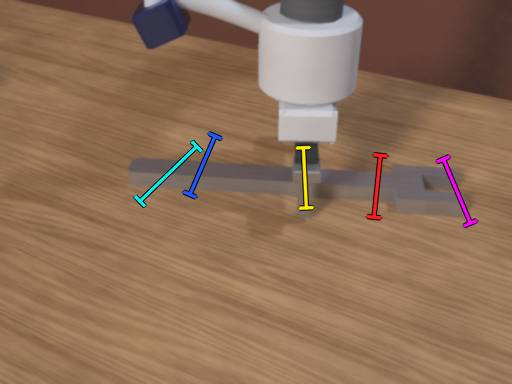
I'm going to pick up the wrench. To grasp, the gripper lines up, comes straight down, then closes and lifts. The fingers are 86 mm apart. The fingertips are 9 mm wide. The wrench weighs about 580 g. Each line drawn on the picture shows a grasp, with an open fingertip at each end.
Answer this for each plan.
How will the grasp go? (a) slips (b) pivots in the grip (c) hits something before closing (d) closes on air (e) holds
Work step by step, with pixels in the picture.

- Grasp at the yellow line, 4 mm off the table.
Open fingertips: (306, 207) and (303, 147)
Way in: clear.
The fingers overlap it by 8 mm from their tips.
Width at the pads: 21 mm
Once gripped, the pads press on it head-on.
Weight: about 580 g
Center of mass: (306, 182), 1 mm horizontally from the middle of where it's gripped
The pads can hold that.
Answer: e
